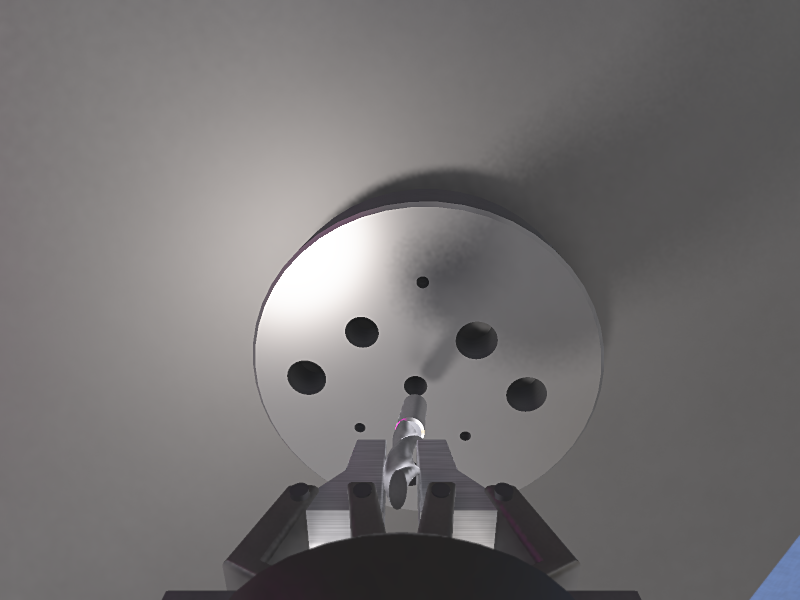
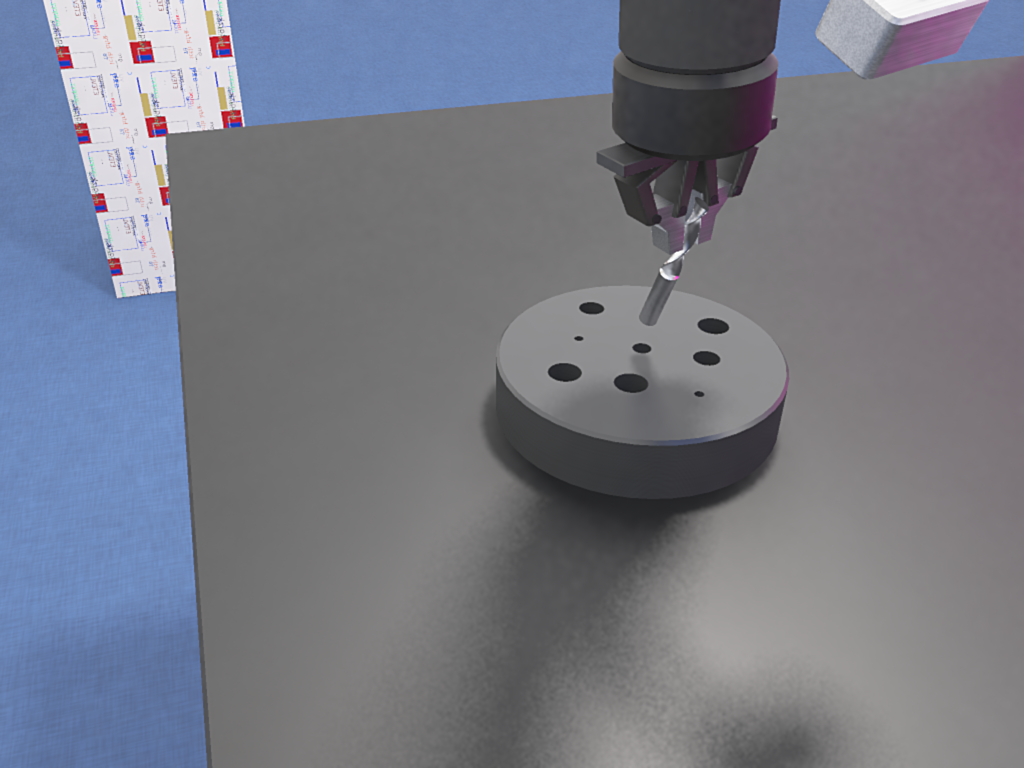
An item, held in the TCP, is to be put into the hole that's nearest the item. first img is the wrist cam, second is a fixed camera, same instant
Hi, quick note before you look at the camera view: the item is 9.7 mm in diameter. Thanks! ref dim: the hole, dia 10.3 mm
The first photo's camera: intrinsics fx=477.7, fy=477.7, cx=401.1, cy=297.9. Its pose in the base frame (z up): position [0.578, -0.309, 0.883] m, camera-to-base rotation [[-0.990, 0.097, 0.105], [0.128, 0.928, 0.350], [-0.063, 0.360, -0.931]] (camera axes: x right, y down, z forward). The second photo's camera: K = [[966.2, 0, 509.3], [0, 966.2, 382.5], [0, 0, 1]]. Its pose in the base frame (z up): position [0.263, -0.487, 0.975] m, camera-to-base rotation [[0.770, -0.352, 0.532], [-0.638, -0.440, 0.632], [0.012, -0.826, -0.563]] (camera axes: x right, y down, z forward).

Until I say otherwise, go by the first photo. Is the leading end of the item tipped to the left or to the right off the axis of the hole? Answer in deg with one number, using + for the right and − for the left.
2
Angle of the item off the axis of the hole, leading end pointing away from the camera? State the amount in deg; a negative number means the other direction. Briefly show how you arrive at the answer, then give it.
Leading end at [415, 405]
50 mm back along its center line: [406, 447]
If it were straight, that would be at [408, 499]
The difference has a component of 44.6 px nearer to the camera
At about 2.66 px/mm, that's 44.6 / 2.66 = 16.8 mm
Its rear end leans asin(16.8 / 50) = 20° that way, so its leading end points further from the camera
Answer: 20
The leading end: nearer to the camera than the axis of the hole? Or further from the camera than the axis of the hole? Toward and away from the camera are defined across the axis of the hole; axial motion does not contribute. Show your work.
The first photo: leading end at [415, 405], hole at [415, 386]
The second photo: leading end at [647, 320], hole at [641, 348]
Let g be the gap along the axis, d the offset away from the first photo's camera, and s the offset to the right in the first photo
s ≈ 0.3 mm
In the first photo it looks 7.7 mm out along the axis: 0.52 g + 0.85 d = 7.7
In the second photo it looks 14.7 mm out along the axis: 0.85 g + 0.41 d - 0.33 s = 14.7
Solving: g = 18.5 mm, d = -2.3 mm
Answer: Nearer
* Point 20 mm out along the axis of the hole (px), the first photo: [413, 412]
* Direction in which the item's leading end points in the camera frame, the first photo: [0.08, -0.02, 1.00]
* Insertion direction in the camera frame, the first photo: [0.06, -0.36, 0.93]
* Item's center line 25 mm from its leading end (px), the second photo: [662, 286]
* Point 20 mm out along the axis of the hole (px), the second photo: [645, 315]
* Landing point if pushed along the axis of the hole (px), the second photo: [644, 350]
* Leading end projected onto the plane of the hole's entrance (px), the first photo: [416, 381]
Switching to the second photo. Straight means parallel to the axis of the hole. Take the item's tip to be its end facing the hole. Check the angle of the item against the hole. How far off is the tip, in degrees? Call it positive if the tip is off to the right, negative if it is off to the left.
-14°
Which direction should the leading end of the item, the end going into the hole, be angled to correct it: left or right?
right
